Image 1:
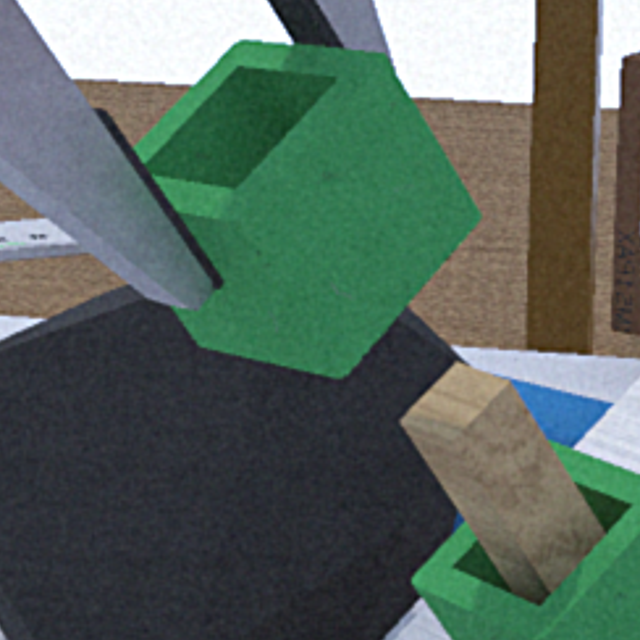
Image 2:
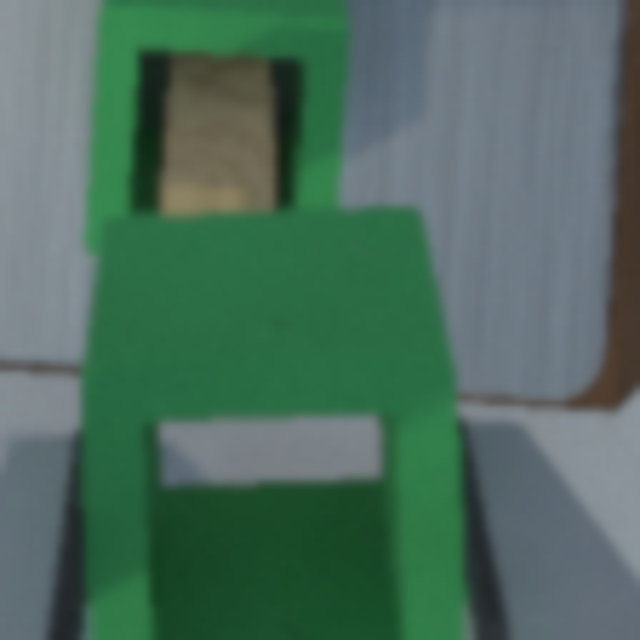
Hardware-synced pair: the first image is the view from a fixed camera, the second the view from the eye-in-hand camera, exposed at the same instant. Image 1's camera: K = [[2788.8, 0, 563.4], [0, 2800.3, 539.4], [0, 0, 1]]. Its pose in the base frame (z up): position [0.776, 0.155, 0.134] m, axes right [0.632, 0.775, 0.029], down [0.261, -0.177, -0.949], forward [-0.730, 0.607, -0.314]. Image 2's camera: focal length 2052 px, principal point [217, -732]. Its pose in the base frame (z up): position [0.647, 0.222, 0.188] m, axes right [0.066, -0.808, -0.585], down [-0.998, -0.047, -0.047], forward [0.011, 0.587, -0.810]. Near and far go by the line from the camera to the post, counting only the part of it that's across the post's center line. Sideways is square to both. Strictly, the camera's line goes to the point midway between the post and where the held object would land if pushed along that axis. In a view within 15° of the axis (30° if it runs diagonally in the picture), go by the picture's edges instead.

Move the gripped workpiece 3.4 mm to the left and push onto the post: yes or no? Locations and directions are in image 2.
No. Turn the gripped workpiece 6° clockwise, as seen from its rear end. Then make that move, and push it straight on.

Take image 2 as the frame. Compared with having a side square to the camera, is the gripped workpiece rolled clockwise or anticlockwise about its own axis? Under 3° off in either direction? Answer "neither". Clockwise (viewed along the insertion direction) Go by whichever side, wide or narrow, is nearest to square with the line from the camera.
neither
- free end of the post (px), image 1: [454, 401]
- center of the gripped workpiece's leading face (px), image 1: [340, 282]
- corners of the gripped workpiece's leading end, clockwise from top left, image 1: [336, 191], [488, 215], [343, 382], [195, 347]
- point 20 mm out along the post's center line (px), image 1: [351, 241]
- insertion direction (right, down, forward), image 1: [0.43, 0.67, 0.61]
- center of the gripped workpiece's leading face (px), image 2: [267, 371]
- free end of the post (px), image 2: [215, 244]
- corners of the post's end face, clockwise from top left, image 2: [163, 184], [275, 192], [268, 305], [155, 297]
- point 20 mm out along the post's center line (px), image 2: [214, 393]
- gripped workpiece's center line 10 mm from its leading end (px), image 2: [271, 461]
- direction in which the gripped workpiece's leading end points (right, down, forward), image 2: [0.00, 0.01, 1.00]
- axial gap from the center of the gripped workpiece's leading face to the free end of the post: 18.3 mm
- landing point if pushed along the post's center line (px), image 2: [262, 238]
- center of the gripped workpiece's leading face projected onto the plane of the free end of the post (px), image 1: [435, 427]
